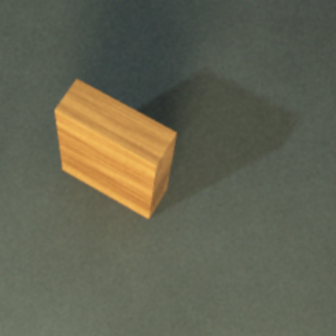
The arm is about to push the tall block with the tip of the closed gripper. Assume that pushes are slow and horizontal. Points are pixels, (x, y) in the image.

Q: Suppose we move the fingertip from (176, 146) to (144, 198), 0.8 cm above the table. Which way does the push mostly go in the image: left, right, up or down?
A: down

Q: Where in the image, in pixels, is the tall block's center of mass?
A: (114, 152)

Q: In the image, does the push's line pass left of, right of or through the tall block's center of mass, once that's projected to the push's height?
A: Right of it

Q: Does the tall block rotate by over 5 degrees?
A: Yes.
